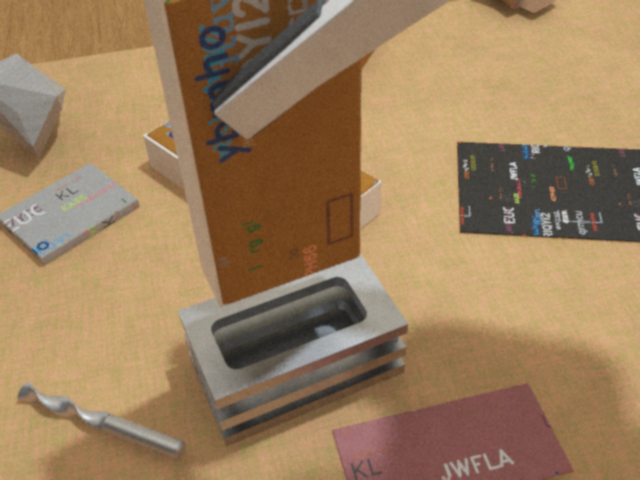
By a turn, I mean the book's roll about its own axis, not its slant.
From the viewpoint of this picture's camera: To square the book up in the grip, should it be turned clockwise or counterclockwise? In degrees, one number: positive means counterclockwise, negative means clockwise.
-29.6

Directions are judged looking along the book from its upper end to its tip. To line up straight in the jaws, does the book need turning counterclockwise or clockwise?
Clockwise

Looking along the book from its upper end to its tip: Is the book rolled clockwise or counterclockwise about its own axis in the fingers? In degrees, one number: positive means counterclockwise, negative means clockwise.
+29.6

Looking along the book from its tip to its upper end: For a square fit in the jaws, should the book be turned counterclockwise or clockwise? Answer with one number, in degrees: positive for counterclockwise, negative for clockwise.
+29.6
